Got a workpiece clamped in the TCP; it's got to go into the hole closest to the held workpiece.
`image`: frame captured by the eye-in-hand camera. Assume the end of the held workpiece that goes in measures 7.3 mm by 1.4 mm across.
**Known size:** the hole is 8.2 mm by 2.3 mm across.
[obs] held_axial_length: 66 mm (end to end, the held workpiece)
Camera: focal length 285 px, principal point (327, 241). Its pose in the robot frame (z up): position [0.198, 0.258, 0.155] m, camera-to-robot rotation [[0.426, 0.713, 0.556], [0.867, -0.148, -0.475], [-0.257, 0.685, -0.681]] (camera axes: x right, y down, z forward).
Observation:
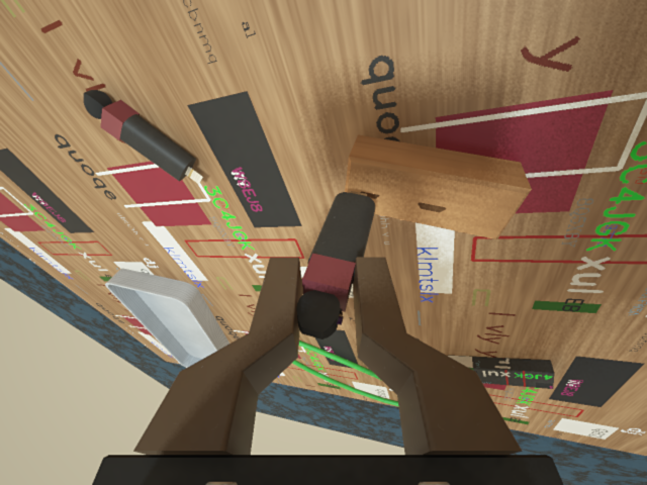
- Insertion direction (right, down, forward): [0.26, -0.69, 0.68]
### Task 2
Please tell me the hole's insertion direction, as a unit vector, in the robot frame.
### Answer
[0.00, 0.00, -1.00]
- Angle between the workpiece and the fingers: 15.5 deg
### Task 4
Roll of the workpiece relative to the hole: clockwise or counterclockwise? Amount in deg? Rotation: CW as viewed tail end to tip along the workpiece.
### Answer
1.2 deg counterclockwise
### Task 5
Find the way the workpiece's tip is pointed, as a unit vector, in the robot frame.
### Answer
[0.00, 0.01, -1.00]
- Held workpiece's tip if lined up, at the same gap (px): (368, 199)
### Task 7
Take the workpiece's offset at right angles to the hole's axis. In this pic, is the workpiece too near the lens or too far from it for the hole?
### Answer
Too near
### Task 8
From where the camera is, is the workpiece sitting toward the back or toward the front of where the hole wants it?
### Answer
front
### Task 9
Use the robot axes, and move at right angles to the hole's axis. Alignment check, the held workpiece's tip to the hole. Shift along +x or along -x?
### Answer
+x
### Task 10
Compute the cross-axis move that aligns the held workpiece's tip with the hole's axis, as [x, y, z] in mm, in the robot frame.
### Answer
[3.8, 3.2, 0.0]
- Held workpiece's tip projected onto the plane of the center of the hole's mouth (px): (359, 190)
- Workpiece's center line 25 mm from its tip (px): (345, 232)
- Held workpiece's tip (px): (358, 193)
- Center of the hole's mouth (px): (369, 195)
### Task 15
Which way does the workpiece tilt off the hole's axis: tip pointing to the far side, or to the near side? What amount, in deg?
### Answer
0.3 deg to the near side
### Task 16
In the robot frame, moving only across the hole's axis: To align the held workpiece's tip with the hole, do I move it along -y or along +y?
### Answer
+y
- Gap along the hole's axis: 3 mm
